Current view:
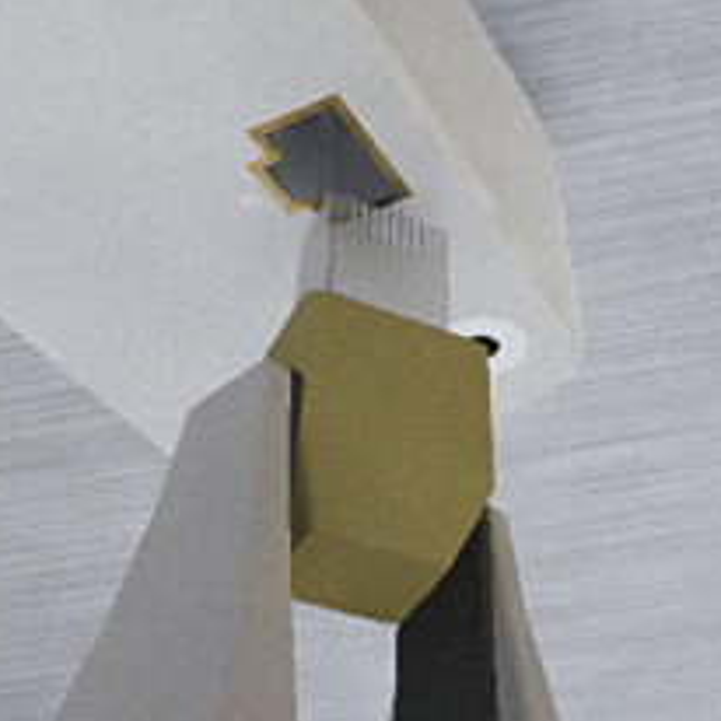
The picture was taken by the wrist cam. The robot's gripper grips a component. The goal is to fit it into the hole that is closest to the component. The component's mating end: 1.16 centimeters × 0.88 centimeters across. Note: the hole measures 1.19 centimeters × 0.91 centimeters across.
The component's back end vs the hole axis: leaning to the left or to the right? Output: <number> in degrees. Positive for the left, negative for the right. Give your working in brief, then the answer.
Leading end at (375, 234)
30 mm back along its center line: (358, 530)
If it were straight, that would be at (375, 545)
The difference has a component of 17.1 px to the left
At about 14.1 px/mm, that's 17.1 / 14.1 = 1.2 mm
Its back end leans asin(1.2 / 30) = 2° that way, so its leading end points to the right
Answer: 2
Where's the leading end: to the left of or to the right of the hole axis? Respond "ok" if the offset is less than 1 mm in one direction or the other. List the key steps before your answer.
Leading end at (375, 234), hole at (332, 164)
Gap along the axis ≈ 1.4 mm
Pushed straight in, it lands at (375, 222)
Its miss has a component of 43.9 px to the right
Scale that way ≈ 11.1 px/mm
Offset = 43.9 / 11.1 = 4.0 mm
Answer: Right
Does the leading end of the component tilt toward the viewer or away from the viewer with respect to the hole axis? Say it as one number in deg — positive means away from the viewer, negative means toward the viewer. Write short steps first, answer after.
Leading end at (375, 234)
30 mm back along its center line: (358, 530)
If it were straight, that would be at (375, 545)
The difference has a component of 14.4 px toward the viewer
At about 7.09 px/mm, that's 14.4 / 7.09 = 2.0 mm
Its back end leans asin(2.0 / 30) = 4° that way, so its leading end points away from the viewer
Answer: 4
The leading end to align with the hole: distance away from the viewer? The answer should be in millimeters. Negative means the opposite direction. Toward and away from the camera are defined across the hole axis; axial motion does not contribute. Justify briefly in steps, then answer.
Leading end at (375, 234), hole at (332, 164)
Gap along the axis ≈ 1.4 mm
Pushed straight in, it lands at (375, 222)
Its miss has a component of 58.0 px away from the viewer
Scale that way ≈ 7.78 px/mm
Offset = 58.0 / 7.78 = 7.5 mm
Answer: -7.5
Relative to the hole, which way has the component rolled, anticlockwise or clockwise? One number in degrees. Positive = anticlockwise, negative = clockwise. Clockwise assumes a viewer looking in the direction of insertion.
36
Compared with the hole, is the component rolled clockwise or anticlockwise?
Anticlockwise
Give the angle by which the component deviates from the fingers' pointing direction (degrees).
0°
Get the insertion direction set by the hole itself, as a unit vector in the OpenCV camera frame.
[-0.04, -0.66, 0.75]
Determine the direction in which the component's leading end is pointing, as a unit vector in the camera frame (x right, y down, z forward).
[0.00, -0.60, 0.80]
